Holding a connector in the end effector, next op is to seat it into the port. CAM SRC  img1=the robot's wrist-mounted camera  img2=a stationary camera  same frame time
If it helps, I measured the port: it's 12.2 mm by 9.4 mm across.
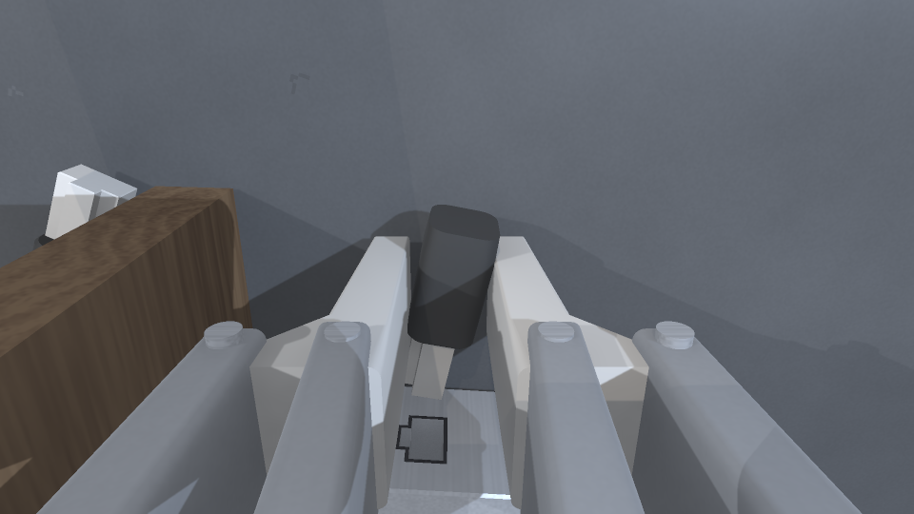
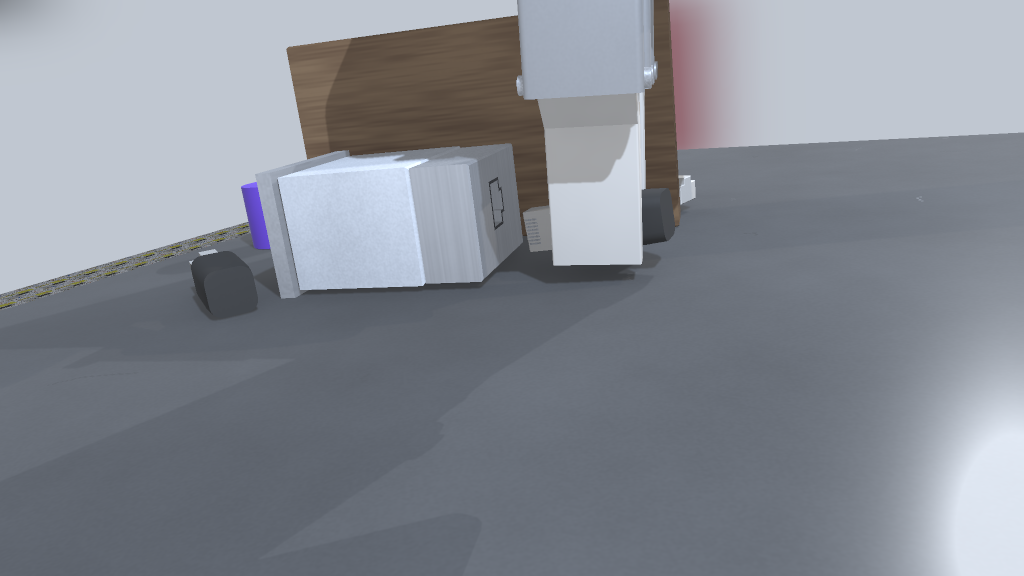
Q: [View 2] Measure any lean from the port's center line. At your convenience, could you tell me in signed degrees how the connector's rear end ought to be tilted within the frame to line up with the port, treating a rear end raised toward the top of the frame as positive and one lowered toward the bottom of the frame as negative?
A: -3°
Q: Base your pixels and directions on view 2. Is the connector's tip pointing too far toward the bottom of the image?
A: Yes
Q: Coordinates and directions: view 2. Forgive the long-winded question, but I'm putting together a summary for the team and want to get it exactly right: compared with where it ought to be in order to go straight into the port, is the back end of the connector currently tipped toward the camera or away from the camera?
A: Toward
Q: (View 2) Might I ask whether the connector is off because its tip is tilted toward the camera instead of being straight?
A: No
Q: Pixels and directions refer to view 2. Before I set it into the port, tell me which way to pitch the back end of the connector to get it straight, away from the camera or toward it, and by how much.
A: Away from the camera by 8°
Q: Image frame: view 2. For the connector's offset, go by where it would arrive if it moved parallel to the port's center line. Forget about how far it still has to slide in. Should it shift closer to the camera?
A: Yes
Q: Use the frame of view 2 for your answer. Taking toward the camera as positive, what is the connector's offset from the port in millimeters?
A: -2 mm
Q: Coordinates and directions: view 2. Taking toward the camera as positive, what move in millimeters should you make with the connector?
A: 2 mm
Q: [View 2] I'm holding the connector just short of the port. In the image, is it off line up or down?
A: down
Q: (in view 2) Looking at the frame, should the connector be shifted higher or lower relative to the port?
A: Higher
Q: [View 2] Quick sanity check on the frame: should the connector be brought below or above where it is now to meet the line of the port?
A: Above
